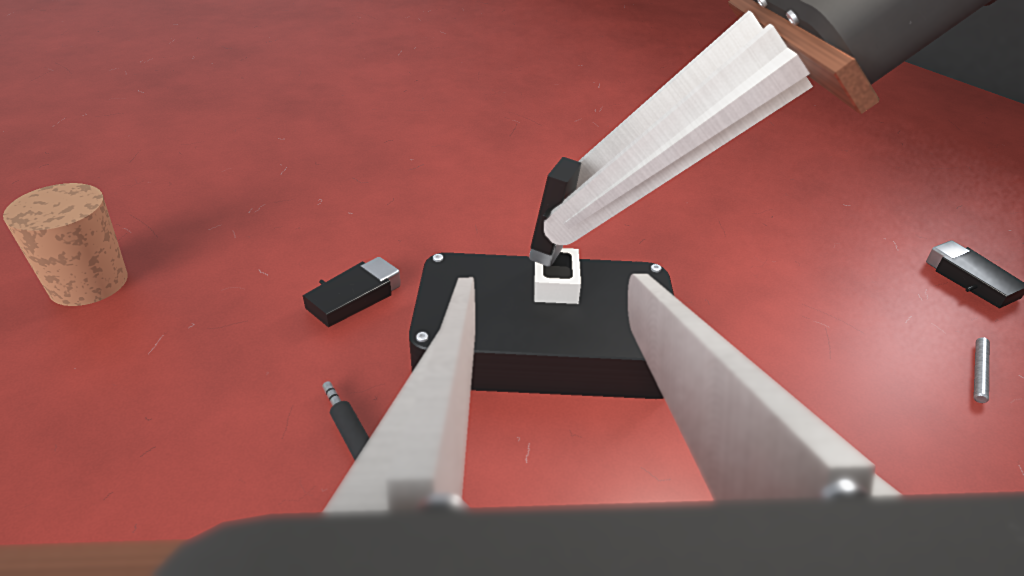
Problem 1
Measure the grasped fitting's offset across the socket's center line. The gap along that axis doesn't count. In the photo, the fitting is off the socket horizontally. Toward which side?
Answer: The left side

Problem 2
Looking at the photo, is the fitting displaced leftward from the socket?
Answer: Yes

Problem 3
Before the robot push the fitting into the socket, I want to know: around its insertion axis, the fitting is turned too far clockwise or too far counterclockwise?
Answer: Too far clockwise

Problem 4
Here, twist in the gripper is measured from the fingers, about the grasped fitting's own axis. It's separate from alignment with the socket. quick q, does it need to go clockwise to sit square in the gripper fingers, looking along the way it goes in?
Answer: no

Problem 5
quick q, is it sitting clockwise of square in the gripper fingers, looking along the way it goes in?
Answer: yes

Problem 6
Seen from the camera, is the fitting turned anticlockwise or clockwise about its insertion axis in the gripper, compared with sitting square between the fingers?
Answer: Clockwise

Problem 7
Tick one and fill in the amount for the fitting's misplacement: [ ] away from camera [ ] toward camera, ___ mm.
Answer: Away from camera, 3.0 mm

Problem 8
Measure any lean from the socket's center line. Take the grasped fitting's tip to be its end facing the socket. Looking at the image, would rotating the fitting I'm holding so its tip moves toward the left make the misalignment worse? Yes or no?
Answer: Yes

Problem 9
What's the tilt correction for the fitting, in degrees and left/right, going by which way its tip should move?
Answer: 7° right

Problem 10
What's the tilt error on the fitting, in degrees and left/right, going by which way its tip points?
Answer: 7° left
